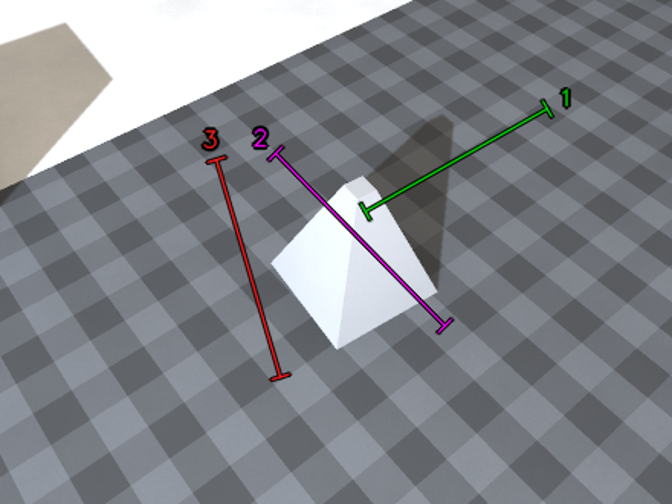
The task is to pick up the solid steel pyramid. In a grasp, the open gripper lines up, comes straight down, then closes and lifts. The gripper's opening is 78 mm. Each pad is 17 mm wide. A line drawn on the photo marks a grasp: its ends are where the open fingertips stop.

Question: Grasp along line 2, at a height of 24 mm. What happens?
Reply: It's held firmly, and lifts cleanly.
